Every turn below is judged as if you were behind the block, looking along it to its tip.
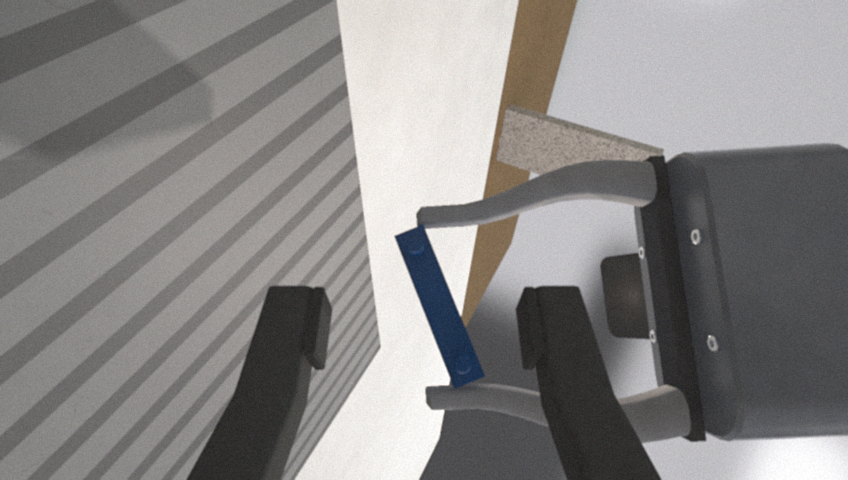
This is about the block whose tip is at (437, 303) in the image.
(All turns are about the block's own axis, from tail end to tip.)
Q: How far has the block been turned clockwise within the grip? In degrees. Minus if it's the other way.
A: 19
